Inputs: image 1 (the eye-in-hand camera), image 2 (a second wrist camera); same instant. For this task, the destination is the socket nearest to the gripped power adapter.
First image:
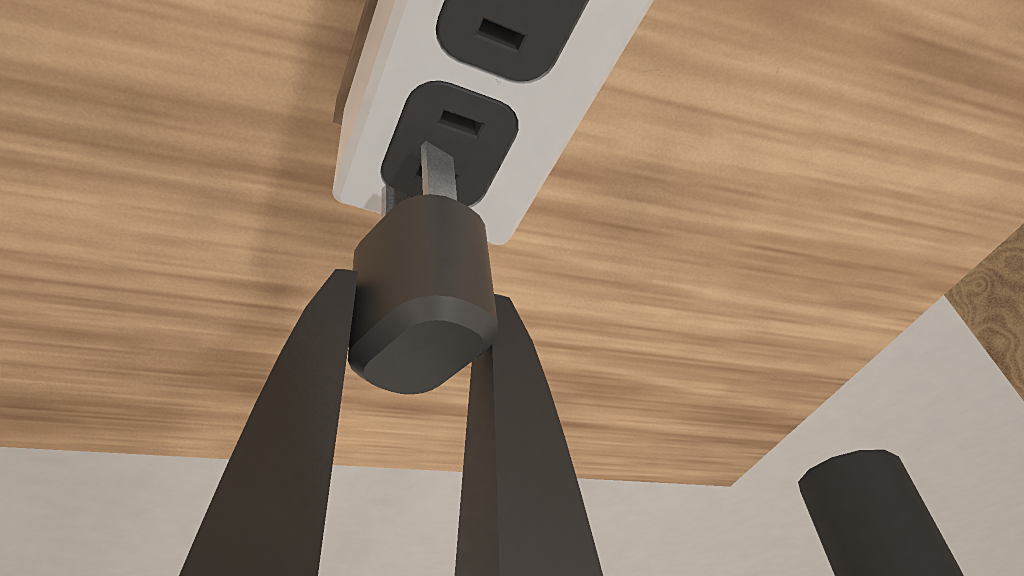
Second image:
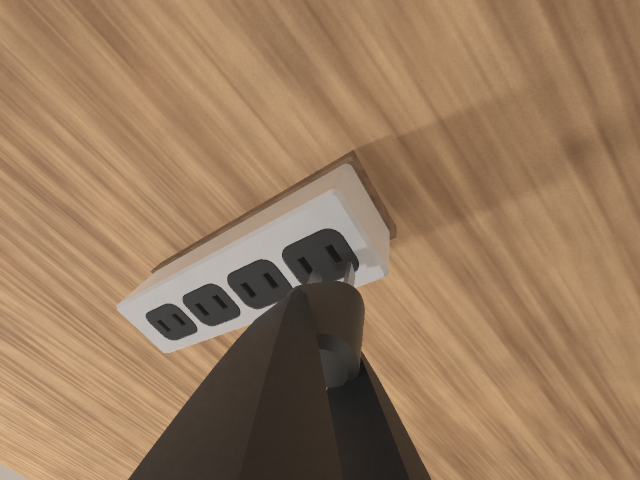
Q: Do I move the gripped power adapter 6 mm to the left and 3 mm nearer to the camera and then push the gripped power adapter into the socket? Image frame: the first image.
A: No. That move goes the wrong way. Tilt the gripped power adapter's tail end 3° nearer to the camera, pivoting on its tip. Turn it 17° anticlockwise, as seen from its tail end. Move the gripped power adapter 6 mm to the right and 3 mm nearer to the camera. Then slide it straight in.
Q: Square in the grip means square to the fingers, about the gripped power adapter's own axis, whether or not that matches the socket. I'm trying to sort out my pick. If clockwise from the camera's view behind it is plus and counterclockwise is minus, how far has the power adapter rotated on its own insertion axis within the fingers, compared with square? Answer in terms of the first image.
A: 24°
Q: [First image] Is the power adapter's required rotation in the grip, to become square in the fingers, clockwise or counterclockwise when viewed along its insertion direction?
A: Counterclockwise
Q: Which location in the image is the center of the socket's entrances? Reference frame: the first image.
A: (448, 151)
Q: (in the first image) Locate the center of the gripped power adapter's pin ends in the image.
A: (416, 172)
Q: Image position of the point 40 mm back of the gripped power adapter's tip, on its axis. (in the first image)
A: (422, 343)
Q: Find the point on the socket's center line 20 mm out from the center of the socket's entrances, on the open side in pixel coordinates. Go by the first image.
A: (452, 219)
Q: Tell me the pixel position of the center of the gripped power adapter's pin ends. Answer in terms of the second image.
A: (334, 270)
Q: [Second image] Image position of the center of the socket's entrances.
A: (319, 260)
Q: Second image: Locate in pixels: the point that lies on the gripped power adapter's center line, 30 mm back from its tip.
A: (318, 329)
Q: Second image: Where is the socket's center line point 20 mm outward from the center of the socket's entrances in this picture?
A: (306, 295)
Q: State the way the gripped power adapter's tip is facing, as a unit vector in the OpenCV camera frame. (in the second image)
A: [0.20, -0.45, 0.87]
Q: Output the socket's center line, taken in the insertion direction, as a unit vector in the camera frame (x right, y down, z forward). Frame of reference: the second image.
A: [0.21, -0.50, 0.84]
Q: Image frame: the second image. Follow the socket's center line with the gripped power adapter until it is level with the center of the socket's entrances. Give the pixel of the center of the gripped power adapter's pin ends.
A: (336, 265)
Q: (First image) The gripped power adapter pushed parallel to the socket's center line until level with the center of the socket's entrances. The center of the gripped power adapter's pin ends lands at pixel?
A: (416, 162)
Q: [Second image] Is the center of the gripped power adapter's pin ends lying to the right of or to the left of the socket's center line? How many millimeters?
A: Right, 7 mm
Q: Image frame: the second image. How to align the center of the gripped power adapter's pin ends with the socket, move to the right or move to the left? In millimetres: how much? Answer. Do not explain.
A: Left, 7 mm
